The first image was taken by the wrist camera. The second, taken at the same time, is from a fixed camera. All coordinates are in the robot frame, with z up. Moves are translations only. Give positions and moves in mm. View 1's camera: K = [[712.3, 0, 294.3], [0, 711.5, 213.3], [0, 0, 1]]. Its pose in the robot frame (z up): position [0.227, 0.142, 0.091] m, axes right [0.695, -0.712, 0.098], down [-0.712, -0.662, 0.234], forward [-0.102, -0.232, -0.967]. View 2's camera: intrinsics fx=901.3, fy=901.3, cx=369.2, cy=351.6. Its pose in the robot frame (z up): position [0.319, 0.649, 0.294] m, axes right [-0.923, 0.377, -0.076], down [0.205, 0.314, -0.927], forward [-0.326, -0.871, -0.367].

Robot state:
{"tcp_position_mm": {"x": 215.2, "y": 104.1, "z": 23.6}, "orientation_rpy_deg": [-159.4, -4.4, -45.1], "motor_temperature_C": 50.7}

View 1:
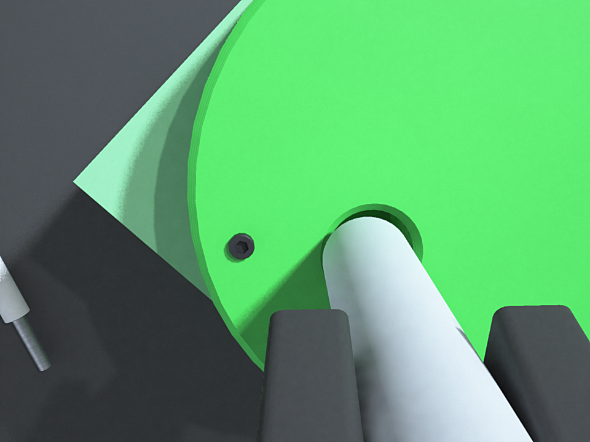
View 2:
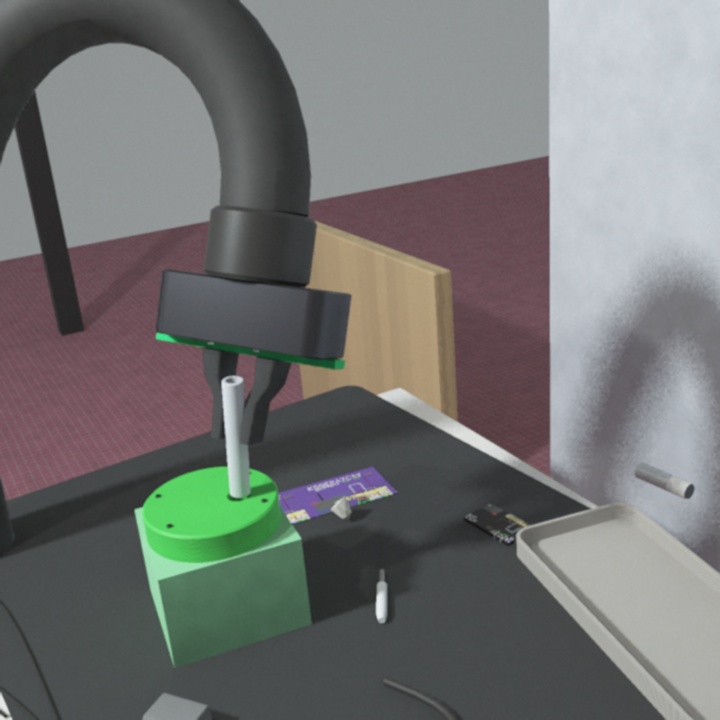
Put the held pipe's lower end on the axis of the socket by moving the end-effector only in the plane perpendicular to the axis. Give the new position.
{"x": 216.3, "y": 103.1, "z": 23.6}
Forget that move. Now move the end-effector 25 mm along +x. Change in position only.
{"x": 25.0, "y": 0.0, "z": 0.0}
